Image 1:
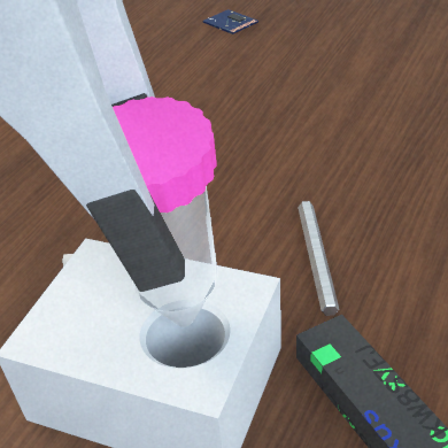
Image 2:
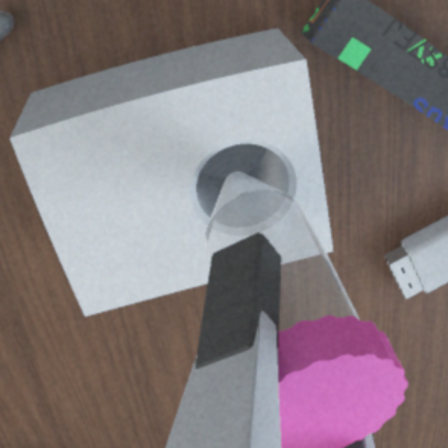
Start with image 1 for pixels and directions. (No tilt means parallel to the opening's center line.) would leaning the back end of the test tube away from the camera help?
yes
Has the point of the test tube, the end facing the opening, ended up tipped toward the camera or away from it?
Away from it
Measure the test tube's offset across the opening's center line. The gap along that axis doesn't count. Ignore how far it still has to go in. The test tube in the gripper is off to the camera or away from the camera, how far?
Away from the camera, 4.8 mm.
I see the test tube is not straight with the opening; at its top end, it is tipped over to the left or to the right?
It is tipped to the left.
